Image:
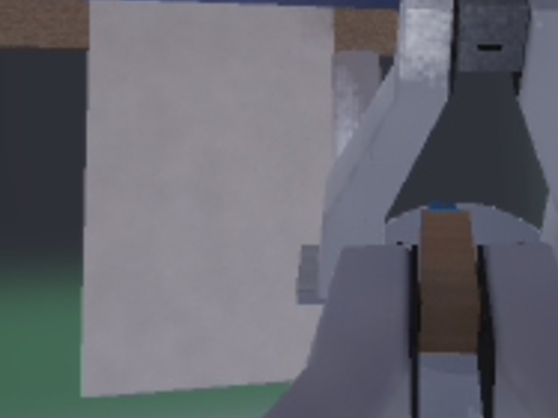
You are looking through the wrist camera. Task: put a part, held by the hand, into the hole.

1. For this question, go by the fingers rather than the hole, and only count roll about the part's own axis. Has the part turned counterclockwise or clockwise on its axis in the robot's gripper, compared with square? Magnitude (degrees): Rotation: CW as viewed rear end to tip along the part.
Unclear from this view: probably between 17 deg clockwise and 21 deg counterclockwise. A closer look or another angle would help.
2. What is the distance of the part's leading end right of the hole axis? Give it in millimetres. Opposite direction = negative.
-10.9
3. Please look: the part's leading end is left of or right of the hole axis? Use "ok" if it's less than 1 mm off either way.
left
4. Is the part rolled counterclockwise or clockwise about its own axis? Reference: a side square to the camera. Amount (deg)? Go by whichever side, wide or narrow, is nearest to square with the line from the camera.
Can't tell exactly from this view: somewhere between 33 deg clockwise and 5 deg counterclockwise. I'd look again from closer, or from another side.
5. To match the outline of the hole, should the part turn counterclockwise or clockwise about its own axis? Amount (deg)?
Hard to tell from this view: somewhere between 6 deg clockwise and 32 deg counterclockwise. A closer look or another angle would help.
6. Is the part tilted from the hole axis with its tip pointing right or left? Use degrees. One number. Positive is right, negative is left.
-1
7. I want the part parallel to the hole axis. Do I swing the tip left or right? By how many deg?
right, 1 deg
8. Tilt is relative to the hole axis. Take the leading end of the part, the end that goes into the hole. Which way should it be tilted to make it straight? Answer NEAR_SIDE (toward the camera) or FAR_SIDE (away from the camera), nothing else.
NEAR_SIDE
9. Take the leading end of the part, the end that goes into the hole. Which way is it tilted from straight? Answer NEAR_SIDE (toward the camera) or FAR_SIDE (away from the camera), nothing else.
FAR_SIDE
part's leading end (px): (442, 204)
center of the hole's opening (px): (490, 47)
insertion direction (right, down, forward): [-0.03, -0.67, 0.74]
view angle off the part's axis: 29 deg
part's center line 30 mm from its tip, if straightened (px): (450, 370)
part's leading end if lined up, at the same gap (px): (509, 202)
